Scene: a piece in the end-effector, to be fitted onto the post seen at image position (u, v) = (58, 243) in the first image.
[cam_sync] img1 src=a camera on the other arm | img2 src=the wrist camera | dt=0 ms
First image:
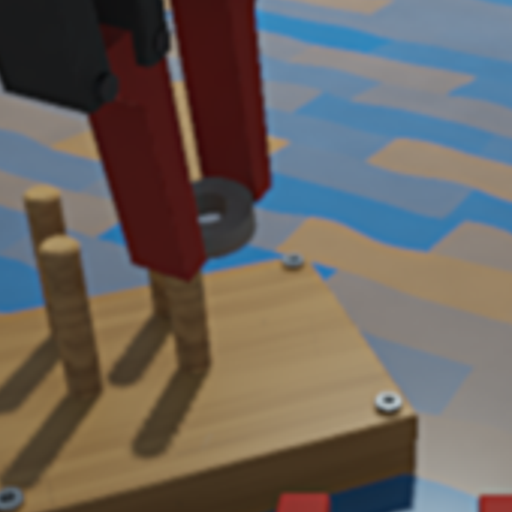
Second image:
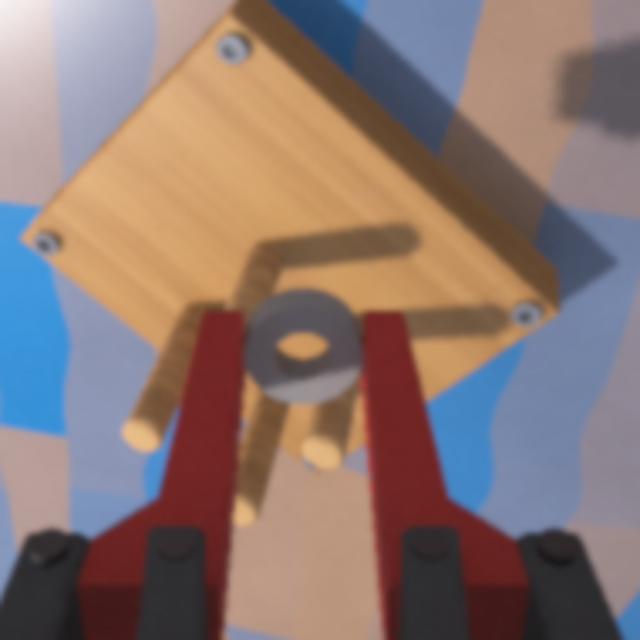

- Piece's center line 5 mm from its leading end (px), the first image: (205, 211)
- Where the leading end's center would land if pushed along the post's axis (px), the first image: (214, 280)
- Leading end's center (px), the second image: (303, 335)
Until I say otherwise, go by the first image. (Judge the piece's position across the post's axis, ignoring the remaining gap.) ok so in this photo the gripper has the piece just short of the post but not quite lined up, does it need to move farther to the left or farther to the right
farther to the left
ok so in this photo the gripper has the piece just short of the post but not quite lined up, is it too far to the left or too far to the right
too far to the right
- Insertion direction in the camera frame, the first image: [-0.01, 0.83, 0.56]
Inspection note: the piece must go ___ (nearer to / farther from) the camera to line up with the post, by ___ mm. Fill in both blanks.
Farther from, 24 mm
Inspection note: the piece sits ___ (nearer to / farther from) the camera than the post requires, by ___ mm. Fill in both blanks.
Nearer to, 24 mm
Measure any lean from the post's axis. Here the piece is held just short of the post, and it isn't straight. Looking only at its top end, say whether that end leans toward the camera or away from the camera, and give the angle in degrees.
Toward the camera, 10°
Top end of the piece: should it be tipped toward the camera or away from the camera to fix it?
away
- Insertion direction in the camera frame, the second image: [0.18, -0.48, 0.86]
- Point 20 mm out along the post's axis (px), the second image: (306, 534)
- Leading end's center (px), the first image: (209, 229)
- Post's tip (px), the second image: (323, 455)
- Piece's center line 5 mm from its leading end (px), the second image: (303, 353)
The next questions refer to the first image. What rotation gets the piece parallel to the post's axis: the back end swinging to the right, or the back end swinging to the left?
Right
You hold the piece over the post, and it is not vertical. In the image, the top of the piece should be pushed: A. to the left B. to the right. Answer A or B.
B
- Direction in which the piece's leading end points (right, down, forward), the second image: [0.00, -0.44, 0.90]
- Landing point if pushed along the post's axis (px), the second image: (315, 293)
